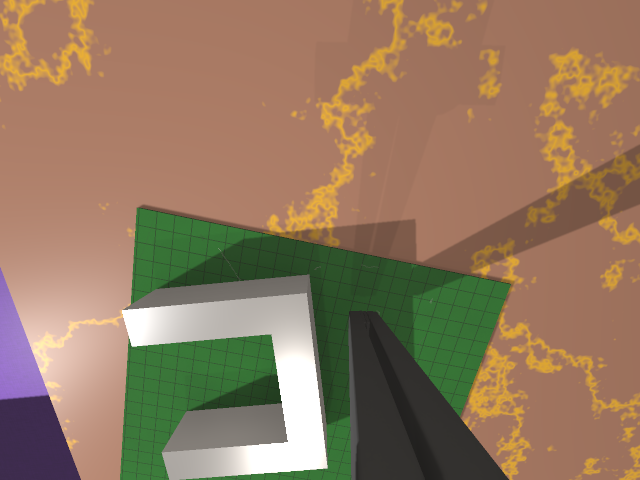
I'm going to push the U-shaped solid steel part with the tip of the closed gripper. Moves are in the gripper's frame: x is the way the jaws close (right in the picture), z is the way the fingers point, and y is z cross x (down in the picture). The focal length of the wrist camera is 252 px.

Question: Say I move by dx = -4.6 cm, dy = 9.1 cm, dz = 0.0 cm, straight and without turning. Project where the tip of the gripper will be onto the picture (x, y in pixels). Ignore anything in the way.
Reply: (291, 433)

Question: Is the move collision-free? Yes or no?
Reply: No
